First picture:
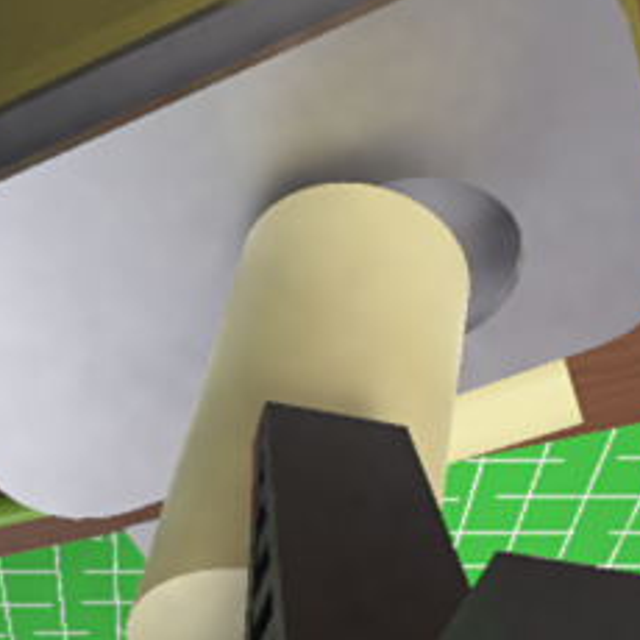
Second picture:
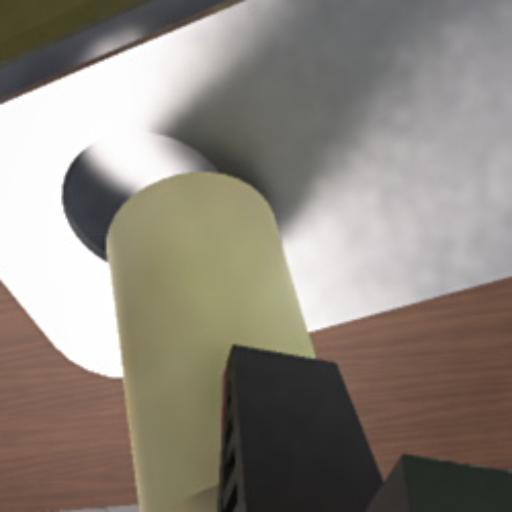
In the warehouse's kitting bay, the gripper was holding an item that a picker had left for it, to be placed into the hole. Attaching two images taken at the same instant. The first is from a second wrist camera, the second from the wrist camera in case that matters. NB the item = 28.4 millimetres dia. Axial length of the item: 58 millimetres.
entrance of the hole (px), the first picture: (411, 271)
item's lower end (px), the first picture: (353, 282)
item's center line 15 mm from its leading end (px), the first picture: (336, 363)
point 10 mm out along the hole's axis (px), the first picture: (421, 325)
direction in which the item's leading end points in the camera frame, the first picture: [0.17, -0.77, 0.62]
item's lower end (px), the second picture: (192, 243)
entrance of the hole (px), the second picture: (147, 209)
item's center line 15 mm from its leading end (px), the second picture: (205, 307)
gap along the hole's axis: 5 mm
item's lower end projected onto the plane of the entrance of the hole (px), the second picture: (195, 226)
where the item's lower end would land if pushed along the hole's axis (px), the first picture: (349, 256)
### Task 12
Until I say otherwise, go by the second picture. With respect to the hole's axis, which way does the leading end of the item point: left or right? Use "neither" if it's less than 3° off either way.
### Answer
left
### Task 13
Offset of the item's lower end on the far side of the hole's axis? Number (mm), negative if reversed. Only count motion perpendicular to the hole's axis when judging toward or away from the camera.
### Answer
1
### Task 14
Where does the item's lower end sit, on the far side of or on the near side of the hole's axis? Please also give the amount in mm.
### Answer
1 mm to the far side
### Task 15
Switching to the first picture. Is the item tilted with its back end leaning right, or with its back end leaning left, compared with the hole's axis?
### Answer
left
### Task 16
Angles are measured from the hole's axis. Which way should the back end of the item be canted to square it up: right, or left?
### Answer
It should be canted right.
